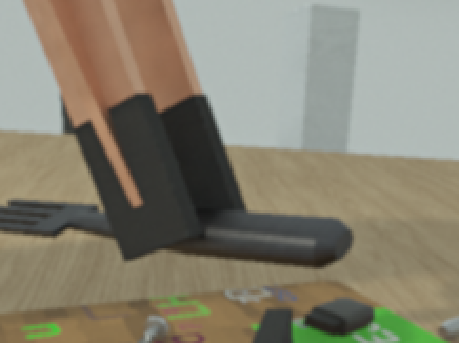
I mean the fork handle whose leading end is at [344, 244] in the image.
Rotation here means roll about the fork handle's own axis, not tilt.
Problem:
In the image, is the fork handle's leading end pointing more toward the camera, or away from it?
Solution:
Toward
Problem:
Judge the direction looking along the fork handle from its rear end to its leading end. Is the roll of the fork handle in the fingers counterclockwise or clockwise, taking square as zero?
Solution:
Clockwise
